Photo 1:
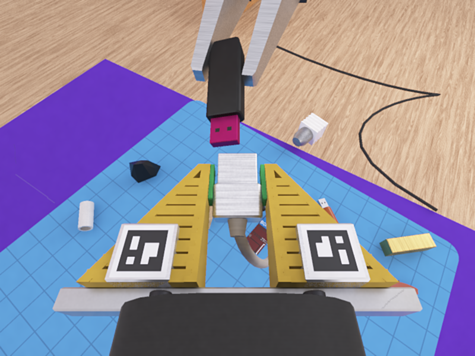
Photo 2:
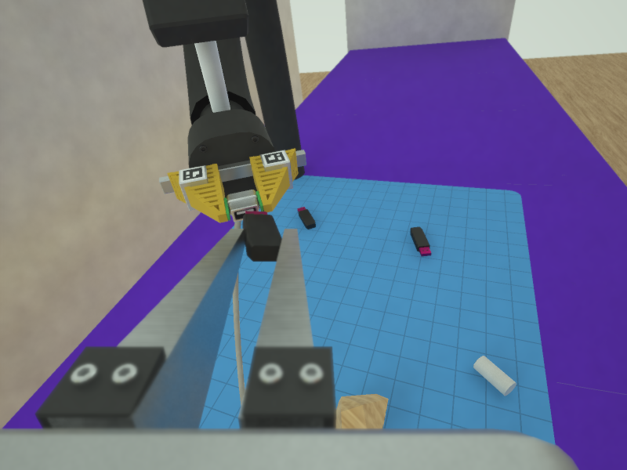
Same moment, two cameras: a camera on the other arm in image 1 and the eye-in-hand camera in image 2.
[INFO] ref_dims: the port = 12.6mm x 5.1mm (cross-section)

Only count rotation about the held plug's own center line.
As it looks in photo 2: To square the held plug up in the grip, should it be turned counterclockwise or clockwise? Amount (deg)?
7 deg counterclockwise
